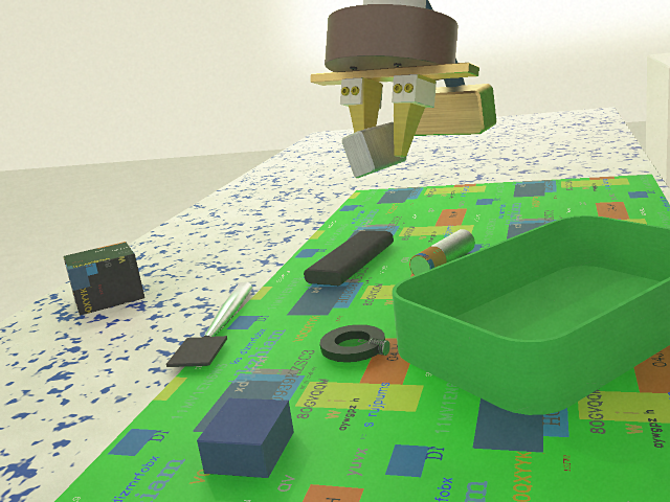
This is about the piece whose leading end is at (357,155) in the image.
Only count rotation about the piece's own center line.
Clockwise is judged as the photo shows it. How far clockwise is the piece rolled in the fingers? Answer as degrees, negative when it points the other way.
-18
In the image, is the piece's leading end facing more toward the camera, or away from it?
toward
